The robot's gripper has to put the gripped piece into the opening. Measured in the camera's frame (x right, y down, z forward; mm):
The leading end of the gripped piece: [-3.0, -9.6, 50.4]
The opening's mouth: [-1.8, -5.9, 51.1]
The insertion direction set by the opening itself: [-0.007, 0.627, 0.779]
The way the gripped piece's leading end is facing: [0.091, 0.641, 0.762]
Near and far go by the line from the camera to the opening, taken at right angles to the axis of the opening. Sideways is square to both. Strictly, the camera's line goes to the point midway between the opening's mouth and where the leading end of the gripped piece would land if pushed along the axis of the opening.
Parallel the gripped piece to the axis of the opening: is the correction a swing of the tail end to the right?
Yes
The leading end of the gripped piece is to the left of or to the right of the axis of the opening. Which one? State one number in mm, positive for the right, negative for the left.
-1.1
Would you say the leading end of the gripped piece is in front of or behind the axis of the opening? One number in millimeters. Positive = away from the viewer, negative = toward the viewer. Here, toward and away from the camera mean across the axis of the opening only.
2.5
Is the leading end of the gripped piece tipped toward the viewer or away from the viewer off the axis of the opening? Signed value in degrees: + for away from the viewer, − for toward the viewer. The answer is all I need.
-2
